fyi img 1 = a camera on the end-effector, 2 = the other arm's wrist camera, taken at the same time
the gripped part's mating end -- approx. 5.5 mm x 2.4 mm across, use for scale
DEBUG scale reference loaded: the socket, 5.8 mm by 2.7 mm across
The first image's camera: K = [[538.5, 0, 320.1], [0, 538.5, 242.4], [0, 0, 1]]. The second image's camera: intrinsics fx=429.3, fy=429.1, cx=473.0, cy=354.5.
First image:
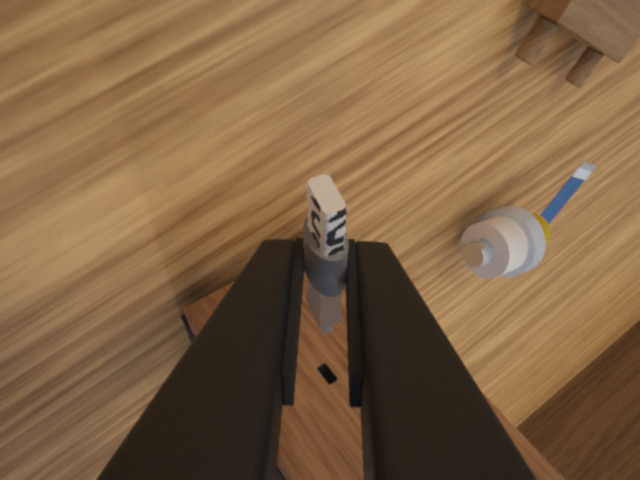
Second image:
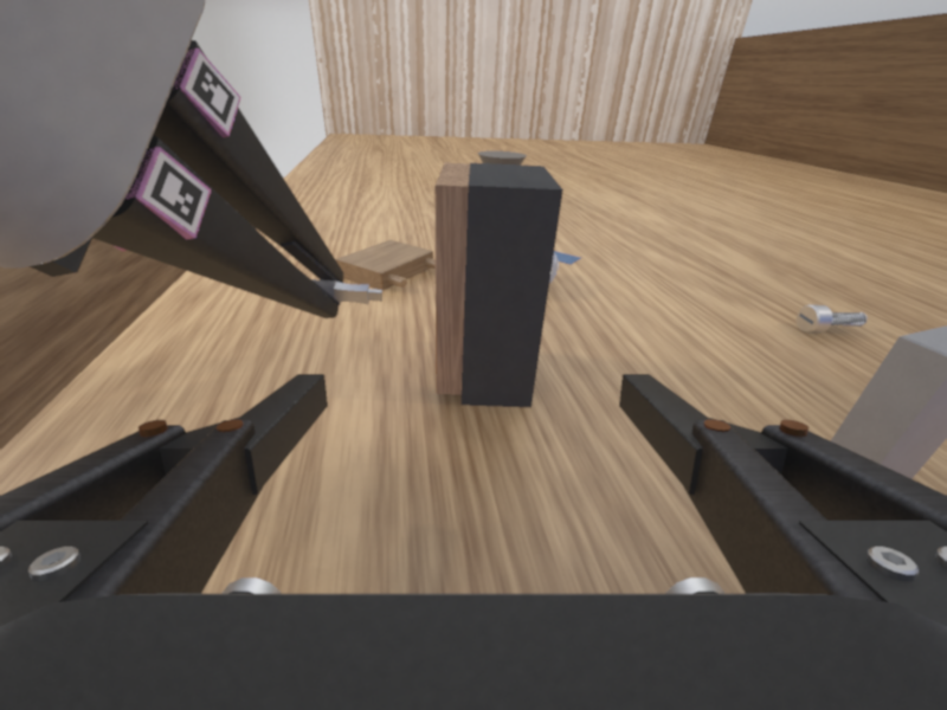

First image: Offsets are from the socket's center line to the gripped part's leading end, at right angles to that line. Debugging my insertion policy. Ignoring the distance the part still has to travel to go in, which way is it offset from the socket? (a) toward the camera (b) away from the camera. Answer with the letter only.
a
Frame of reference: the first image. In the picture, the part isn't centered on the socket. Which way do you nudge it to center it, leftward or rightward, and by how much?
Rightward, 1.1 mm
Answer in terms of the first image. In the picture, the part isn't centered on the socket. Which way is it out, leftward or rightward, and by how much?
Leftward, 1.1 mm
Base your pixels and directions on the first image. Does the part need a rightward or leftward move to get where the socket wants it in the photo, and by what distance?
Rightward, 1.1 mm
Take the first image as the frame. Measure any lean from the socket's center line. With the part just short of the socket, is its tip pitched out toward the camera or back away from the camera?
Back away from the camera
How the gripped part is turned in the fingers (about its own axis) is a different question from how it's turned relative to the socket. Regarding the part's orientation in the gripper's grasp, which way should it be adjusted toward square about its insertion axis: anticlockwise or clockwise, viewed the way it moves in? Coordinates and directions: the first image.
Clockwise
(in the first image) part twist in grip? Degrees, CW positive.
-24°
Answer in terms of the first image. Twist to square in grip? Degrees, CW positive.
+24°
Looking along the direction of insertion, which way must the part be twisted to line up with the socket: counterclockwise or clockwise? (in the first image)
counterclockwise
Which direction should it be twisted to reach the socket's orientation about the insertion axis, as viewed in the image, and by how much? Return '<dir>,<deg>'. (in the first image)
counterclockwise,13
